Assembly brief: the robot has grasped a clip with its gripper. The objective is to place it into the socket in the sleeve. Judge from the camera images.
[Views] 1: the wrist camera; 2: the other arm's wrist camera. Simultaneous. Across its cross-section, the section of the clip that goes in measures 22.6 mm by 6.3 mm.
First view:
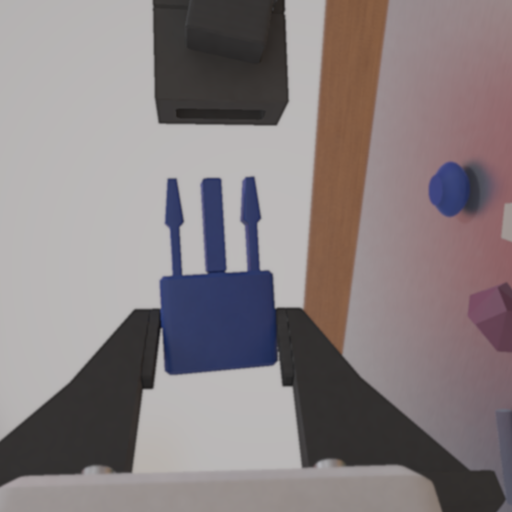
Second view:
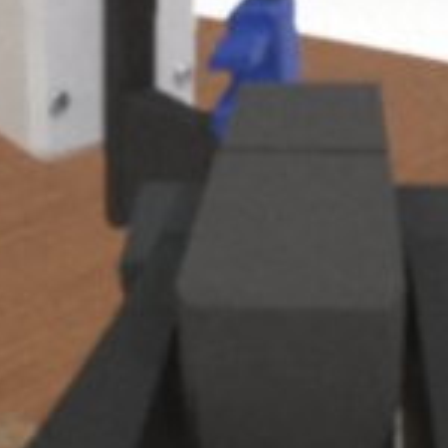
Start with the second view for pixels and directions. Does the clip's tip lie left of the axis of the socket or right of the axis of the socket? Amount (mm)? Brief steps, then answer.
Tip at [234, 124], socket at [310, 206]
Gap along the axis ≈ 20.3 mm
Pushed straight in, it lands at [218, 178]
Its miss has a component of 96.3 px left
Scale that way ≈ 7.91 px/mm
Offset = 96.3 / 7.91 = 12.2 mm
=> Left, 12.2 mm
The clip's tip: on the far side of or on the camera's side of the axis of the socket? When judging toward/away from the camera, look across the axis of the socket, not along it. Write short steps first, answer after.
The second view: tip at [234, 124], socket at [310, 206]
The first view: tip at [210, 179], socket at [220, 114]
Let g be the gap along the axis, d the offset away from the second view's camera, and s the offset to the right in the second view
s ≈ -12.2 mm
In the second view it looks 11.1 mm out along the axis: 0.41 g - 0.91 d - 0.11 s = 11.1
In the first view it looks 14.7 mm out along the axis: 0.93 g - 0.04 d + 0.36 s = 14.7
Solving: g = 20.5 mm, d = -1.5 mm
=> Camera's side
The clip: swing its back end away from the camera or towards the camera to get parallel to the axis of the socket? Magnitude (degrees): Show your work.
Tip at [234, 124]
30 mm back along its center line: [264, 72]
If it were straight, that would be at [251, 67]
The difference has a component of 3.2 px away from the camera
At about 5.5 px/mm, that's 3.2 / 5.5 = 0.6 mm
Its back end leans asin(0.6 / 30) = 1° that way, so its tip points towards the camera
=> Towards, 1°
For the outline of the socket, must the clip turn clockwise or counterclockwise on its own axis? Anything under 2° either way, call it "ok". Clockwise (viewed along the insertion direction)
Counterclockwise
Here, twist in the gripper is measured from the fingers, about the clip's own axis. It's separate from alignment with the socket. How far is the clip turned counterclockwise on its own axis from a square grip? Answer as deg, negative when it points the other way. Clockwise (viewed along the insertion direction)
-7
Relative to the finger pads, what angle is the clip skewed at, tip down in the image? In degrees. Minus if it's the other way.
-3
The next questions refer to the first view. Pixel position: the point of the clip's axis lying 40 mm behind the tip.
[220, 349]
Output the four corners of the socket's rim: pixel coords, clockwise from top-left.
[175, 108], [266, 110], [262, 119], [176, 118]
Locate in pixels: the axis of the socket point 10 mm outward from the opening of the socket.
[222, 151]
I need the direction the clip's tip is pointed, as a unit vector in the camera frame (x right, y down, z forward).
[-0.06, -1.00, 0.00]
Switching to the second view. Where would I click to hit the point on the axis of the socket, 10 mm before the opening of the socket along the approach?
[312, 176]
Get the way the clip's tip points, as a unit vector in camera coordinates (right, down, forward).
[-0.08, 0.42, -0.91]
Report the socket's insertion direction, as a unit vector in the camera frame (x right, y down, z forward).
[-0.01, 0.45, -0.89]
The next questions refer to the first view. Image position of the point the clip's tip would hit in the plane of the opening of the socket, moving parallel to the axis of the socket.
[208, 95]
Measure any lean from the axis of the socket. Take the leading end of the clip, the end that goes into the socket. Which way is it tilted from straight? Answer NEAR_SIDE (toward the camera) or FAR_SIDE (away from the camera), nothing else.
NEAR_SIDE
